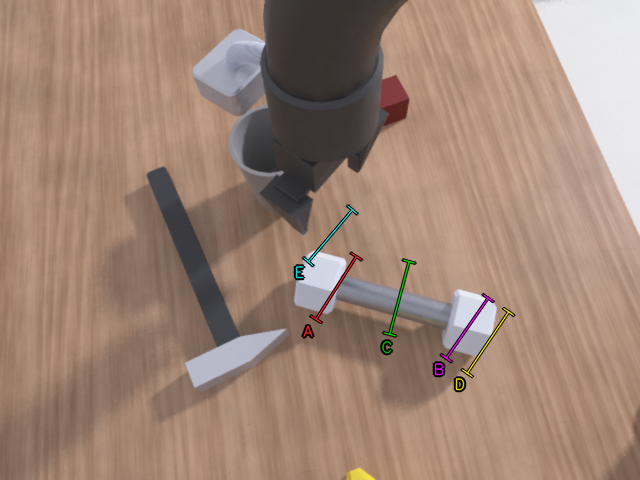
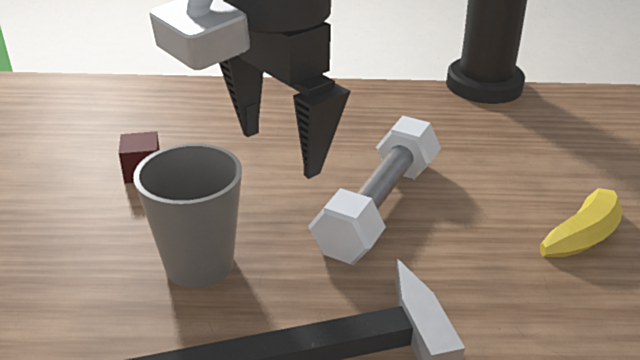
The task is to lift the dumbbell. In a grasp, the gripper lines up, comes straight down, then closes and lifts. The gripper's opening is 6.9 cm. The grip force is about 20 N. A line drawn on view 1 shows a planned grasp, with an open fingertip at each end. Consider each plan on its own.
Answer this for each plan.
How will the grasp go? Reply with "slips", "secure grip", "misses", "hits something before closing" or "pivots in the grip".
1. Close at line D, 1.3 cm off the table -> slips
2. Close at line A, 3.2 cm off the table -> slips
